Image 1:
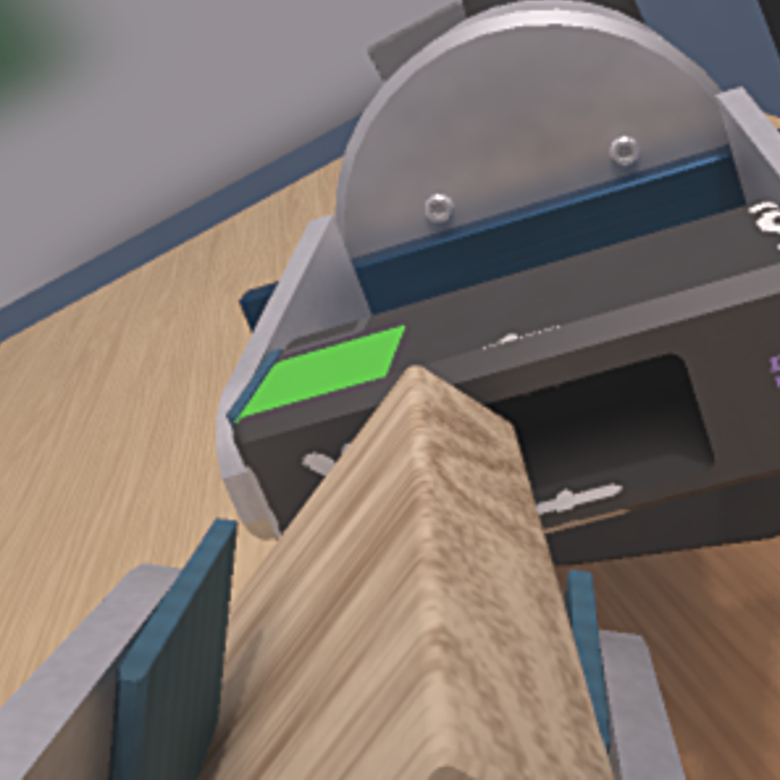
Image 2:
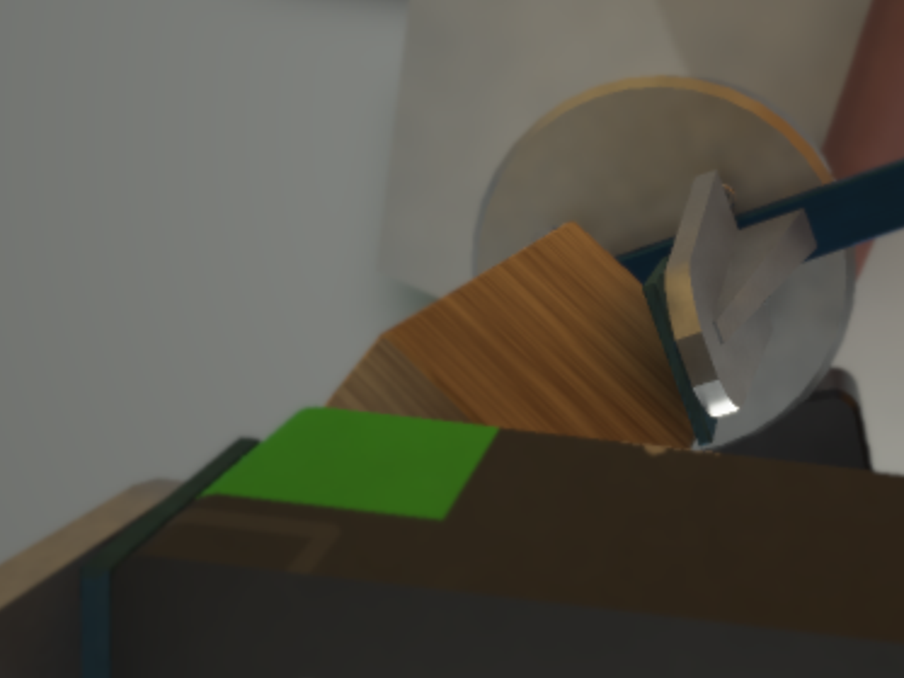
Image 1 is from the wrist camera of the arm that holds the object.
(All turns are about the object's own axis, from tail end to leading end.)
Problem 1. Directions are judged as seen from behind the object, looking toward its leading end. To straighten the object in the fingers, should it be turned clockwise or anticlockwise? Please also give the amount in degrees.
Anticlockwise, 29°
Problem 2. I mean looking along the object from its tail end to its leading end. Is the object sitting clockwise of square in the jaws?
Yes
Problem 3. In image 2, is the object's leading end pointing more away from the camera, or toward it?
Toward
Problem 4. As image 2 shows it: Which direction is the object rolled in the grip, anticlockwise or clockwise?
Anticlockwise
